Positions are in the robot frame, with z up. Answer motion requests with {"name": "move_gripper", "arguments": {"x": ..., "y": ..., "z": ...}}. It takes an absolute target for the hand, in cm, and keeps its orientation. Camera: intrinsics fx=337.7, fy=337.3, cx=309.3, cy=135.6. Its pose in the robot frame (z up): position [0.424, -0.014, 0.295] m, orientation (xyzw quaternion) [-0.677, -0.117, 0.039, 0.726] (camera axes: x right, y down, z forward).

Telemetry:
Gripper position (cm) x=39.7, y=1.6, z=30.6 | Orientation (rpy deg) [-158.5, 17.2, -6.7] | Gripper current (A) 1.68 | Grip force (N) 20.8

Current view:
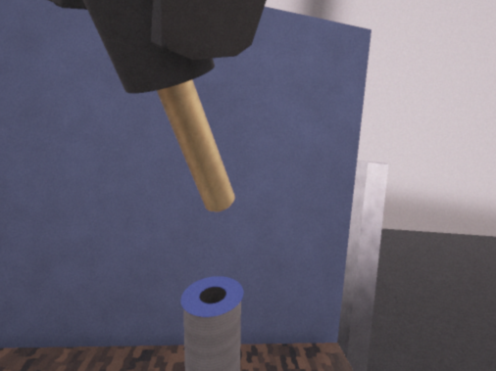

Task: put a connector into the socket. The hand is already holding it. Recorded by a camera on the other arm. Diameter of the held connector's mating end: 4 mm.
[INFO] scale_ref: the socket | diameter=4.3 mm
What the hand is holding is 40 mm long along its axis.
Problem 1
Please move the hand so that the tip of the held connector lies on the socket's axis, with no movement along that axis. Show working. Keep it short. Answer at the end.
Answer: Now at x=39.7, y=1.6, z=30.6
Move by x=-0.4, y=0.5, z=0.1
x: 39.7 - 0.4 = 39.3
y: 1.6 + 0.5 = 2.1
z: 30.6 + 0.1 = 30.7
Answer: {"name": "move_gripper", "arguments": {"x": 39.3, "y": 2.1, "z": 30.7}}
